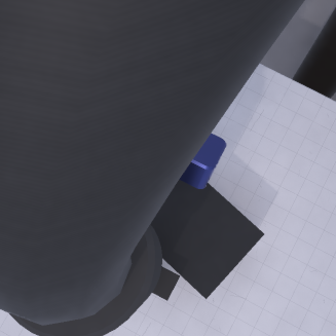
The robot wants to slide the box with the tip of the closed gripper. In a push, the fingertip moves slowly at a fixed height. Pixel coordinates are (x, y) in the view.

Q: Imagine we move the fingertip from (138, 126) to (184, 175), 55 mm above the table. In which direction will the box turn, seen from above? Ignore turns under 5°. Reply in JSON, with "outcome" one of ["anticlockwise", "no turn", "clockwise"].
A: {"outcome": "clockwise"}
